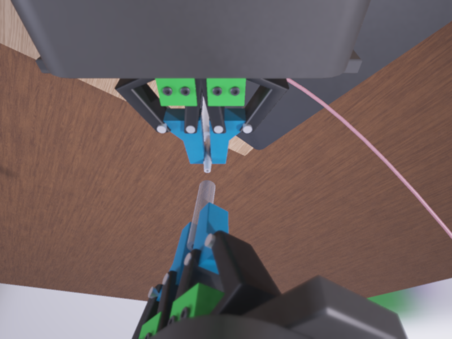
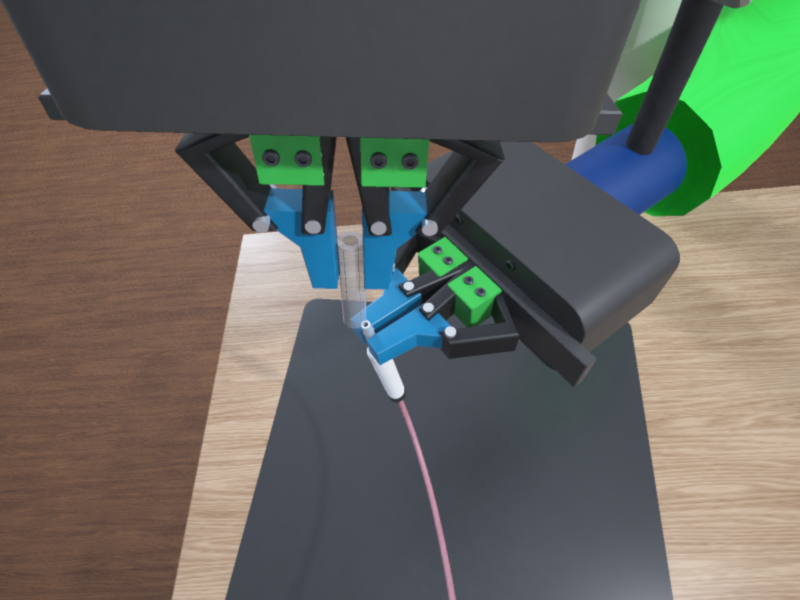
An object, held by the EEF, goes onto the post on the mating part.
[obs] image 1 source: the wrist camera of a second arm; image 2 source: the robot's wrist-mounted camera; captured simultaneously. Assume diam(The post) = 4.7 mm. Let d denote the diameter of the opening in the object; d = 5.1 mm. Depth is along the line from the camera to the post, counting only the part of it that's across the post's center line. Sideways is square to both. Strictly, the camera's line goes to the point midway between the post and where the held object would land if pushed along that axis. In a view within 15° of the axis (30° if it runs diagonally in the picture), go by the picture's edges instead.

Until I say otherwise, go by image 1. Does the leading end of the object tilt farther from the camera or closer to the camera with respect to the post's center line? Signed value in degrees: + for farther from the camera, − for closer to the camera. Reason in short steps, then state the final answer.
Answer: If it were straight, the object would be seen about 57° from end-on
It's seen about 43° from end-on
Its rear end leans 57 - 43 = 14° closer to the camera, so its leading end points farther from the camera
Answer: 14
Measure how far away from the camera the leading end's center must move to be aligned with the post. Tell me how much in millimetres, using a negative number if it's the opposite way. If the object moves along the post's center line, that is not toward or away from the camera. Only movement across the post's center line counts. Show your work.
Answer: Image 1: leading end at [207, 185], post at [207, 170]
Image 2: leading end at [354, 320], post at [365, 324]
Let g be the gap along the axis, d the offset away from image 1's camera, and s the offset to the right in image 1
s ≈ 0.5 mm
In image 1 it looks 8.6 mm out along the axis: 0.81 g + 0.59 d = 8.6
In image 2 it looks -3.2 mm across the axis (right is positive): -0.99 d + 0.13 s = -3.2
Solving: g = 8.2 mm, d = 3.3 mm
Answer: -3.3
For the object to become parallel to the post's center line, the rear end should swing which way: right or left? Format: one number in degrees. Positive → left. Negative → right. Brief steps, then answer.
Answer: Leading end at [207, 185]
10 mm back along its center line: [205, 198]
If it were straight, that would be at [207, 201]
The difference has a component of 1.7 px left
At about 1.83 px/mm, that's 1.7 / 1.83 = 0.9 mm
Its rear end leans asin(0.9 / 10) = 5° that way, so its leading end points right
Answer: -5
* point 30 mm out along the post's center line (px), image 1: [205, 217]
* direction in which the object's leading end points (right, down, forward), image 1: [0.06, -0.62, 0.78]
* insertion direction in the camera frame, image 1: [-0.01, -0.80, 0.59]
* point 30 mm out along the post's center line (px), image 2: [348, 286]
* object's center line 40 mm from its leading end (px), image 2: [350, 243]
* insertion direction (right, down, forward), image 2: [0.14, 0.49, 0.86]
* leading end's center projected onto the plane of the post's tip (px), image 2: [359, 329]
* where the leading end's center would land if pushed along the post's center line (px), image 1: [208, 174]
